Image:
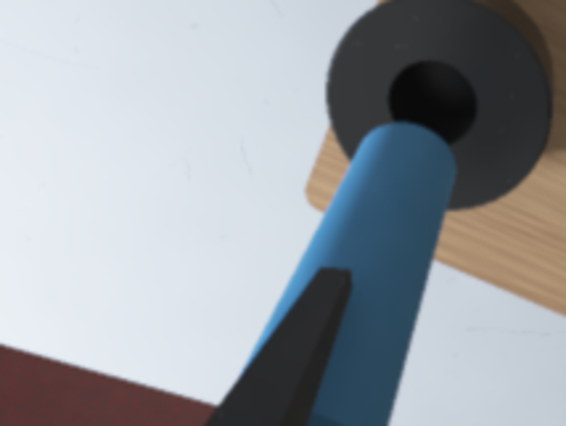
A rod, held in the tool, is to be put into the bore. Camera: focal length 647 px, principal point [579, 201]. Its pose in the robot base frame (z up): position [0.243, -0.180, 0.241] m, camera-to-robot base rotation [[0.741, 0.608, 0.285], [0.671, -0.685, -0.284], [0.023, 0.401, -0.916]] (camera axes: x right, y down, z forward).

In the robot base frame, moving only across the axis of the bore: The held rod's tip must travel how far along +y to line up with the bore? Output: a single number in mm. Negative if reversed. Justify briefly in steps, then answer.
Move right ≈ 0.8 mm, along [0.74, 0.67, 0.00]
Move toward the bottom of the picture ≈ -6.6 mm, along [0.67, -0.74, 0.00]
y: 0.8 × 0.67 + -6.6 × -0.74 = 5.4 mm
Answer: +5.4
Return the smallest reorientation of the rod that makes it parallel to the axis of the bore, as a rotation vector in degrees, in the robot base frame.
[-8, -7, 0]
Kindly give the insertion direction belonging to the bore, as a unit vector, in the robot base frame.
[0.00, 0.00, -1.00]
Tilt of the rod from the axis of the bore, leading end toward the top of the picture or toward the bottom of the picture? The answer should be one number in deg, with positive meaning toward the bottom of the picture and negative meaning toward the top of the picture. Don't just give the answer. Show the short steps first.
Leading end at [408, 162]
50 mm back along its center line: [359, 288]
If it were straight, that would be at [353, 249]
The difference has a component of 42.0 px toward the bottom of the picture
At about 4.38 px/mm, that's 42.0 / 4.38 = 9.6 mm
Its tail end leans asin(9.6 / 50) = 11° that way, so its leading end points toward the top of the picture
Answer: -11
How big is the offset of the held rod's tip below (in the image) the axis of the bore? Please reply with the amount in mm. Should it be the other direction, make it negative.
+6.6
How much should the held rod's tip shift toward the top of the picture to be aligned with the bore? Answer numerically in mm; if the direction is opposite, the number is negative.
+6.6
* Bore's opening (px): [432, 104]
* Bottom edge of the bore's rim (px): [436, 146]
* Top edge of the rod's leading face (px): [402, 126]
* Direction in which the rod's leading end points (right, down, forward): [-0.01, -0.57, 0.82]
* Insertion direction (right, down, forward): [-0.02, -0.40, 0.92]
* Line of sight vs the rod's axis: 34°
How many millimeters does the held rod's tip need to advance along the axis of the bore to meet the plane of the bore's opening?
Unclear from this far: probably 23 to 45 mm. A closer look would help.
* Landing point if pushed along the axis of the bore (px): [432, 125]
